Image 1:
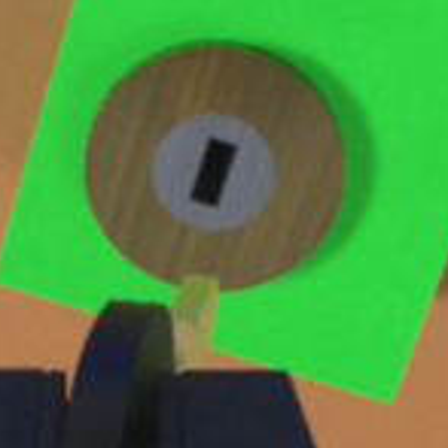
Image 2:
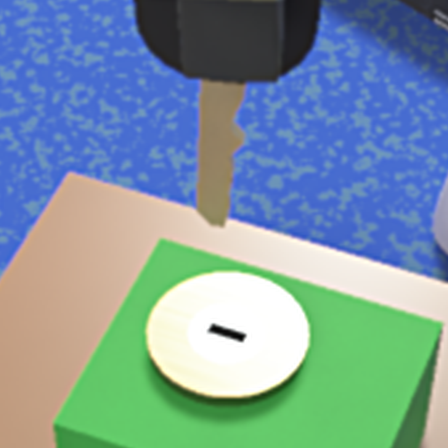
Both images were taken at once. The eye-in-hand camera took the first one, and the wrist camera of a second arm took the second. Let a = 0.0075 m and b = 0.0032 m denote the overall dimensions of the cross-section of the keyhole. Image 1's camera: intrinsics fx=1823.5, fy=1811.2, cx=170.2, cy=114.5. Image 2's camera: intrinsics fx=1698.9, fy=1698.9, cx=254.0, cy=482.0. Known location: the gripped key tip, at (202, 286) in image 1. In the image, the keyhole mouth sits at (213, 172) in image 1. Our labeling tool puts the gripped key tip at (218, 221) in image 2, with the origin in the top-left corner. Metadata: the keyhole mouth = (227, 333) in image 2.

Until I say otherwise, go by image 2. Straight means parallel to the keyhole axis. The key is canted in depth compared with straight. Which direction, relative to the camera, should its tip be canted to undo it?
Away from the camera
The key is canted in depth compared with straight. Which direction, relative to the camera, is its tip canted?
Toward the camera
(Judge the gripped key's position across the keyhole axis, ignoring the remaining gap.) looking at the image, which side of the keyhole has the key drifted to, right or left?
left
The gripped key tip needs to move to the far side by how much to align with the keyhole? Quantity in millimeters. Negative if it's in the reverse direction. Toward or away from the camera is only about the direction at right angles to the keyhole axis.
0.1
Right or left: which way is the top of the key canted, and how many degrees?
Right, 2 degrees
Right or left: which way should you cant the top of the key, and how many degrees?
Left, 2 degrees
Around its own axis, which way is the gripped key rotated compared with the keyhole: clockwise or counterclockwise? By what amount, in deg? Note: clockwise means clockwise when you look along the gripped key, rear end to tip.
Counterclockwise, 16 degrees
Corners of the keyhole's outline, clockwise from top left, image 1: (209, 136), (238, 145), (217, 208), (188, 199)
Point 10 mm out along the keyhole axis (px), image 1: (208, 204)
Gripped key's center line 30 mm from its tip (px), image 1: (148, 427)
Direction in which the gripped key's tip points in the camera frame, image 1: [0.15, -0.27, 0.95]
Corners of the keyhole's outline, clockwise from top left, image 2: (210, 320), (250, 332), (244, 345), (204, 333)
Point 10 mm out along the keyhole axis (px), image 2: (227, 294)
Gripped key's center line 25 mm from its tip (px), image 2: (223, 94)
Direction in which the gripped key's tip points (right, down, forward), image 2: [-0.05, 0.65, 0.76]
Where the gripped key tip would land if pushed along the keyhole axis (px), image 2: (217, 333)
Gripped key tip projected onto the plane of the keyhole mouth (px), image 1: (216, 187)
